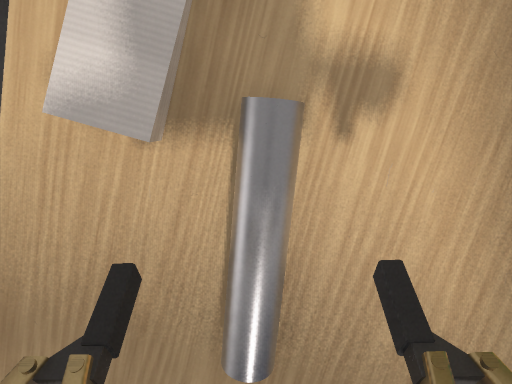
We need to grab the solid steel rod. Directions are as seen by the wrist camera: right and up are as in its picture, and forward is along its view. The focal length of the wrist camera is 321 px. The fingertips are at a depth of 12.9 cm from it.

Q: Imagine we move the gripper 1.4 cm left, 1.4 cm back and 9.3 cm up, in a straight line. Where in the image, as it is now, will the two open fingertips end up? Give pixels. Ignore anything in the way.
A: (86, 24) and (349, 18)

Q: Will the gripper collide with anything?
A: No.
